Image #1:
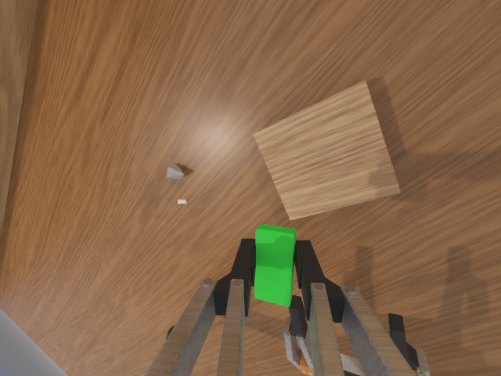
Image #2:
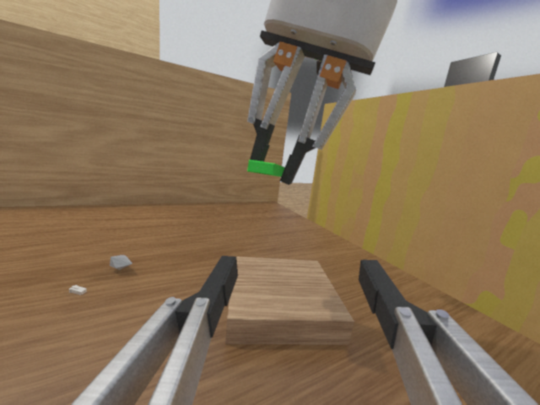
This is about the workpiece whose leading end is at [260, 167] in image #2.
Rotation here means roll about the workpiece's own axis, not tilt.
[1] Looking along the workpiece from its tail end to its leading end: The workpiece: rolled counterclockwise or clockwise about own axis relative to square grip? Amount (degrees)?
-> 13.8° clockwise
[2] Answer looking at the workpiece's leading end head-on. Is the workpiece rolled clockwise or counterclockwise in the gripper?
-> counterclockwise
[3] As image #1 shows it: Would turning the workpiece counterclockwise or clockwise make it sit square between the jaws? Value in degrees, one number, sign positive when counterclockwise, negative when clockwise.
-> +13.8
